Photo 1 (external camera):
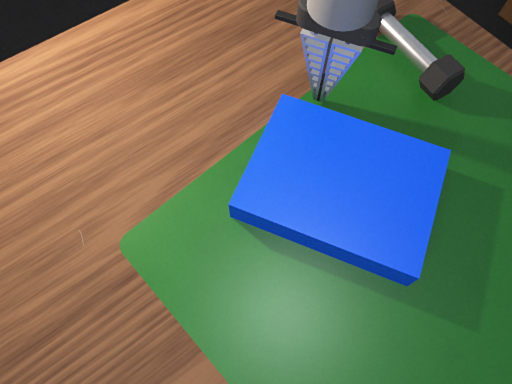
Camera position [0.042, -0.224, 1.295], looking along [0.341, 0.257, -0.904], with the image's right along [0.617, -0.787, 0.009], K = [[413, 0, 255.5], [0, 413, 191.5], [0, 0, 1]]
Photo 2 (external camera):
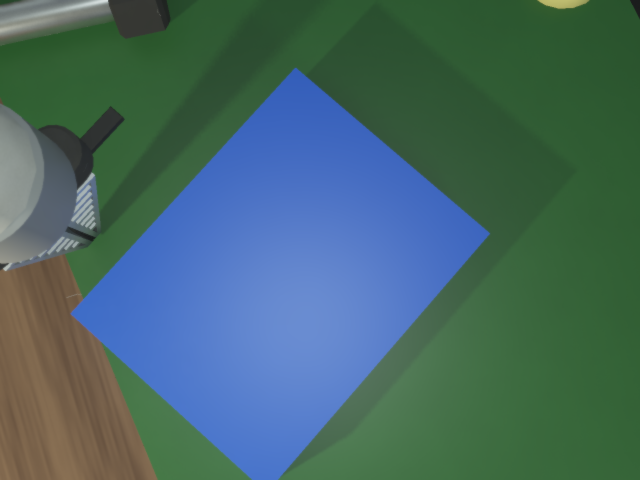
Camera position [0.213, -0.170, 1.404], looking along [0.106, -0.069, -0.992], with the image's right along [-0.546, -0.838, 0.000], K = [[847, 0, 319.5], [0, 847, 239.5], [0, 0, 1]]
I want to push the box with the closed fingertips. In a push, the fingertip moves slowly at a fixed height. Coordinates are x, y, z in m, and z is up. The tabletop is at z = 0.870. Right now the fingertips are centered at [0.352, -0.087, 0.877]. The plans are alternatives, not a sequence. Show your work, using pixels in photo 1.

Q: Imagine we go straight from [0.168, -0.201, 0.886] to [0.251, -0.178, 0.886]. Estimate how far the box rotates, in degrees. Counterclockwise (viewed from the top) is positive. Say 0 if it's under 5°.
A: Center of mass: [340, 183]
Path: [310, 264] to [336, 193]
The line of the push goes through the center of mass.
That leaves almost no lever to turn it.
Answer: 0

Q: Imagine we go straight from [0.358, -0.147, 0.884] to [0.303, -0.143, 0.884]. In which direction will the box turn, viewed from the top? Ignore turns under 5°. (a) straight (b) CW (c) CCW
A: Center of mass: [340, 183]
Path: [363, 116] to [336, 145]
Looking along the push, its line passes 0.034 m right of the center of mass.
Pushing on the right turns it counterclockwise.
Answer: c

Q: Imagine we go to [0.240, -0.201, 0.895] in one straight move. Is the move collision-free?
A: Path of the gripper's tip: [319, 98] to [351, 208]
Height above the table: 0.007 m to 0.025 m
After 0.030 m, a finger hits the box at [323, 107].
Answer: No.

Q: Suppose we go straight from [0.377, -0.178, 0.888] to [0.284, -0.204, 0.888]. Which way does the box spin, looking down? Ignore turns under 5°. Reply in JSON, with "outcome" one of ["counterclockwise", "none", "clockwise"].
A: Center of mass: [340, 183]
Path: [395, 117] to [373, 184]
Looking along the push, its line passes 0.034 m left of the center of mass.
Pushing on the left turns it clockwise.
Answer: {"outcome": "clockwise"}

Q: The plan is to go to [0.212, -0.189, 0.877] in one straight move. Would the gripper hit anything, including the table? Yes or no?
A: Path of the gripper's tip: [319, 98] to [324, 227]
Height above the table: 0.007 m to 0.007 m
After 0.028 m, a finger hits the box at [319, 106].
Answer: Yes

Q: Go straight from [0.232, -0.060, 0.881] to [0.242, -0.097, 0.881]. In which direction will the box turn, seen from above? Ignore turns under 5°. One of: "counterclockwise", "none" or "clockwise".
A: Center of mass: [340, 183]
Path: [242, 149] to [273, 160]
Looking along the push, its line passes 0.001 m left of the center of mass.
That leaves almost no lever to turn it.
Answer: none

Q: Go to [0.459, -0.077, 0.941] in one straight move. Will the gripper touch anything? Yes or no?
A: Path of the gripper's tip: [319, 98] to [370, 4]
Height above the table: 0.007 m to 0.071 m
Nothing is in the way.
Answer: No

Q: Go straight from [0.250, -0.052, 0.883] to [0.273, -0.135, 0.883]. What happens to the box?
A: Center of mass: [340, 183]
Path: [246, 134] to [315, 159]
Looking along the push, its line passes 0.021 m left of the center of mass.
Pushing on the left turns it clockwise.
Answer: It slides, and turns clockwise by about 5° (seen from above).
